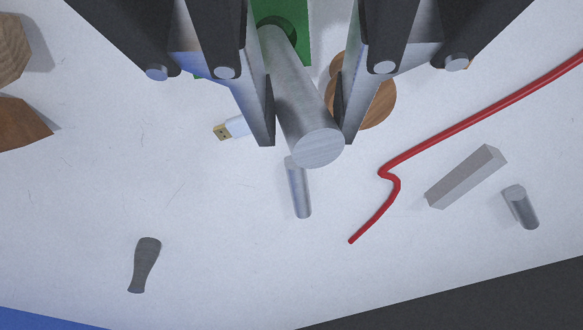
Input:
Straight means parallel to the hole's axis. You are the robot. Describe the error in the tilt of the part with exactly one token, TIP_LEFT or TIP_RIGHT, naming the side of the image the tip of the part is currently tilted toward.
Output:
TIP_LEFT
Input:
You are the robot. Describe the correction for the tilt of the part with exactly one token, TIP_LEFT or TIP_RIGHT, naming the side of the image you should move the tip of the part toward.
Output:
TIP_RIGHT
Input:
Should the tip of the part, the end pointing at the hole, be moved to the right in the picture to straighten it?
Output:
Yes
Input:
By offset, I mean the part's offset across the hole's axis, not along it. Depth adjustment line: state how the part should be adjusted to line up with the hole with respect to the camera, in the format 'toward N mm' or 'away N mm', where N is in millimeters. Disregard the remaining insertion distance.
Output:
away 2.4 mm
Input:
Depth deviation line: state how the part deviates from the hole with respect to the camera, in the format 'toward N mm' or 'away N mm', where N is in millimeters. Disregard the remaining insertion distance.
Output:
toward 2.4 mm
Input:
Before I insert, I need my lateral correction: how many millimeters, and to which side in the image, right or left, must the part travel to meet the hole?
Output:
2.9 mm, right
